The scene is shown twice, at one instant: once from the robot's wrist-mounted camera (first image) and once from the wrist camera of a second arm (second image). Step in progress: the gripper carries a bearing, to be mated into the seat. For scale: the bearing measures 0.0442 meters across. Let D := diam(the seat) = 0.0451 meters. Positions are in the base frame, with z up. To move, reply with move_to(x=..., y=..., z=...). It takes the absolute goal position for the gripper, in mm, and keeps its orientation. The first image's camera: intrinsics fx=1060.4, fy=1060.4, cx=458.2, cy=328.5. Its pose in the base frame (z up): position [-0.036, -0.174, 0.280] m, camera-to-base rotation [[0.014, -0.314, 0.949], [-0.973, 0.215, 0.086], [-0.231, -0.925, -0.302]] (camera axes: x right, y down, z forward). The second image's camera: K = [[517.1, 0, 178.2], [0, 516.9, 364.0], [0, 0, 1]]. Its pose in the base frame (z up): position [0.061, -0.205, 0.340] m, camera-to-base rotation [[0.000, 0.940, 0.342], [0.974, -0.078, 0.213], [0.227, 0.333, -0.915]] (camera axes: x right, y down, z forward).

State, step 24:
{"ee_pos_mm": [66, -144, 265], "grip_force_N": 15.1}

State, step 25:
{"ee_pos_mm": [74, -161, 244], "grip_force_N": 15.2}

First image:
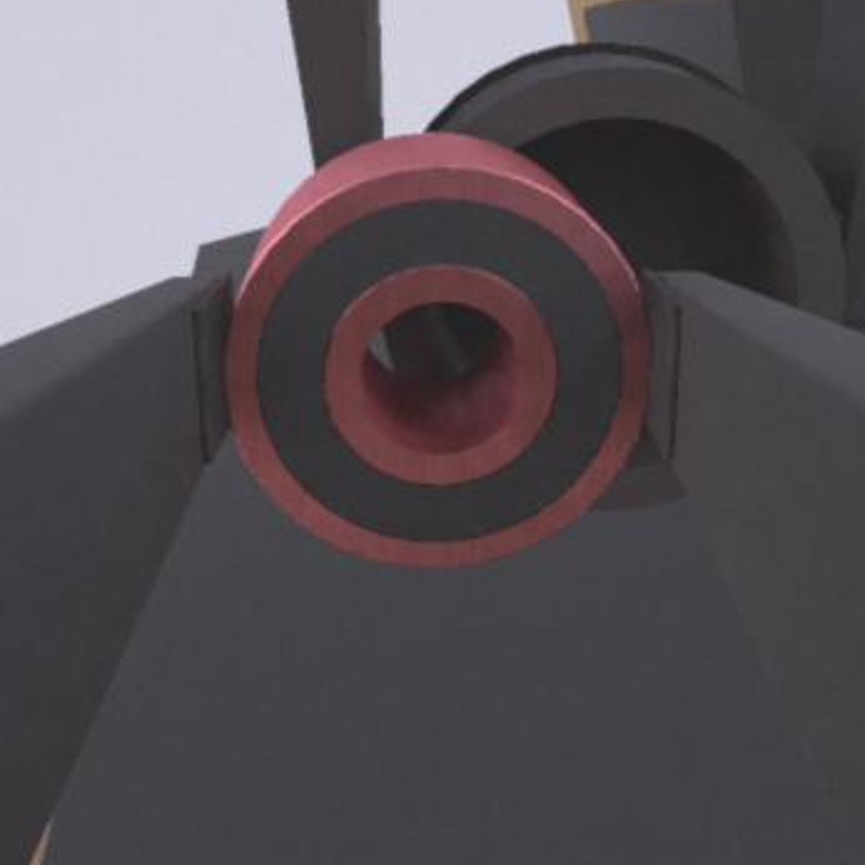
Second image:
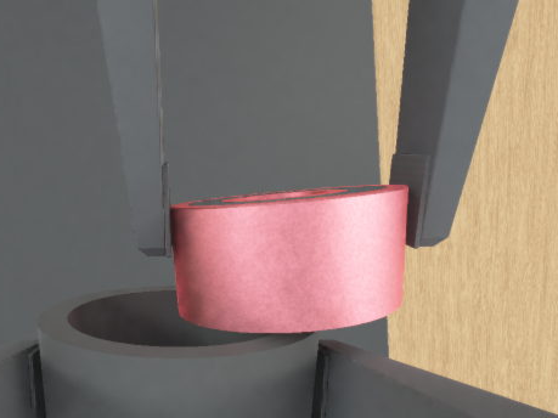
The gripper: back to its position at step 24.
move_to(x=66, y=-144, z=265)

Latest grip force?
15.2 N
